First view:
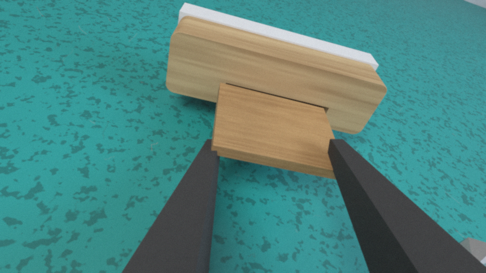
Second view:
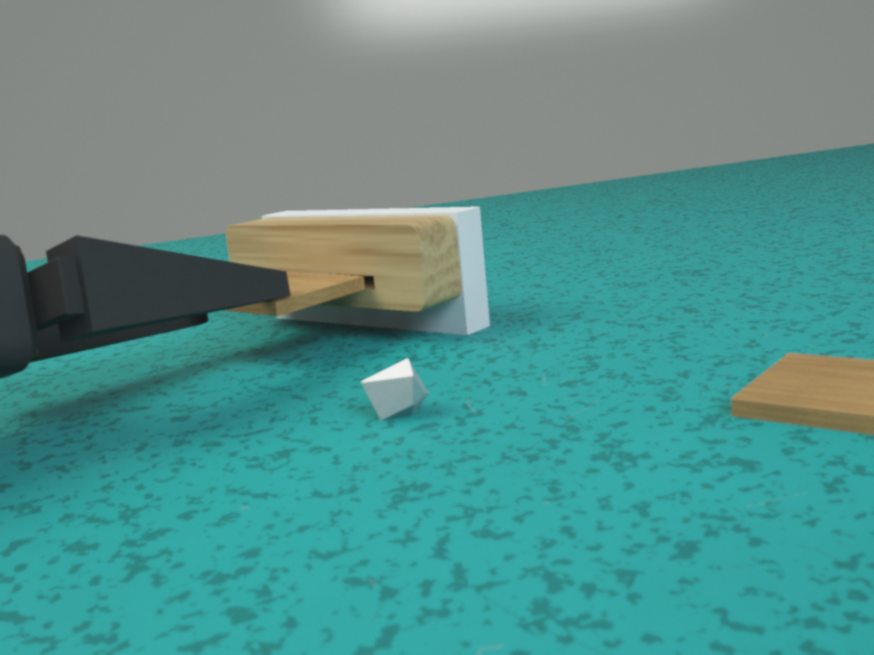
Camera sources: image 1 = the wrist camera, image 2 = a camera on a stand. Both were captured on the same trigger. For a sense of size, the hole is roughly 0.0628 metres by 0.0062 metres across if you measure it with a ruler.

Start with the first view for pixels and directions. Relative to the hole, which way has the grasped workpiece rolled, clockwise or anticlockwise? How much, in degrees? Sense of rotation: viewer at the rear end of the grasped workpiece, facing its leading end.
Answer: clockwise, 1°
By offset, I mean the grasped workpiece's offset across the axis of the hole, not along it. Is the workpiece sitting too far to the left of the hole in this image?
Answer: Yes
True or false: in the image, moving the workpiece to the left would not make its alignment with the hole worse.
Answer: False
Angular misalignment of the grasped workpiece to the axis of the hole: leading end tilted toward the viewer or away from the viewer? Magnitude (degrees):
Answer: toward, 1°
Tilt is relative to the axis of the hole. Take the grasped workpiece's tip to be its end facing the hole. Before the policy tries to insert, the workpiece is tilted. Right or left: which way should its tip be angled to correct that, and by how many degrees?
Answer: Right, 2 degrees
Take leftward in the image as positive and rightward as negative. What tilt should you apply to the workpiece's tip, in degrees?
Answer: -2°
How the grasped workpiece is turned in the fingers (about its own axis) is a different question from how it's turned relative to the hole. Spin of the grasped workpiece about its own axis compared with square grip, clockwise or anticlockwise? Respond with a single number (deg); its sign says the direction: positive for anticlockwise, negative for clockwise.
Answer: -16
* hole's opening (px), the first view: (277,100)
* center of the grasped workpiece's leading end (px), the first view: (271,99)
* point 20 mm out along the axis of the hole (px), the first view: (279,120)
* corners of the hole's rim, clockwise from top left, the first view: (226,82), (329,107), (324,116), (223,92)
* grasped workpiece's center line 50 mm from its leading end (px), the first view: (280,160)
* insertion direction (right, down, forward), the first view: [0.03, -0.63, 0.77]
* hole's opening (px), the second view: (323,280)
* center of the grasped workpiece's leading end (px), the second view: (312,279)
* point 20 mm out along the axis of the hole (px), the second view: (290,289)
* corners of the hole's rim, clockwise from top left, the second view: (275,271), (373,275), (375,289), (277,284)
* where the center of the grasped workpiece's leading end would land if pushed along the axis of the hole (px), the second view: (317,277)
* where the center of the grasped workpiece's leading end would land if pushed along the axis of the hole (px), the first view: (271,97)
